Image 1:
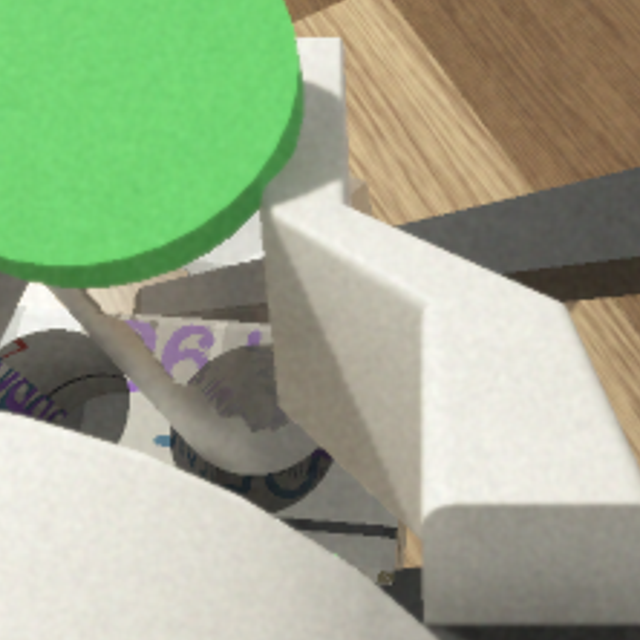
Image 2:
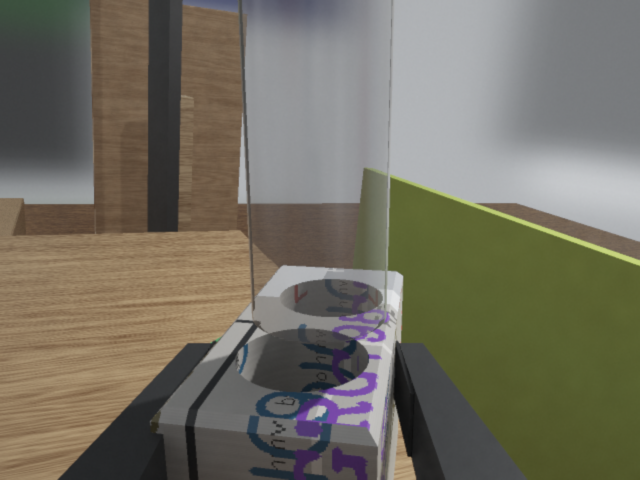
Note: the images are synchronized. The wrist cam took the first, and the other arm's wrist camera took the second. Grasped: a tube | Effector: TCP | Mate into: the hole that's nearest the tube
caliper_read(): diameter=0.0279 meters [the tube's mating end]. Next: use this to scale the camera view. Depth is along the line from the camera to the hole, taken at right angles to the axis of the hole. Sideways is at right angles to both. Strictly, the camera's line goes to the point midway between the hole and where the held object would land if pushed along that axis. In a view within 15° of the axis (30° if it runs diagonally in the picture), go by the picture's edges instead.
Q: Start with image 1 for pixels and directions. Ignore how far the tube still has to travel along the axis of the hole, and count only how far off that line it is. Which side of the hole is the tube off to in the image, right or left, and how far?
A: Right, 3.7 mm
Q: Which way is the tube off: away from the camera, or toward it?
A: away
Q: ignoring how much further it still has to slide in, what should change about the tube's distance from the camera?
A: make it closer
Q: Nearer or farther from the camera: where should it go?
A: nearer
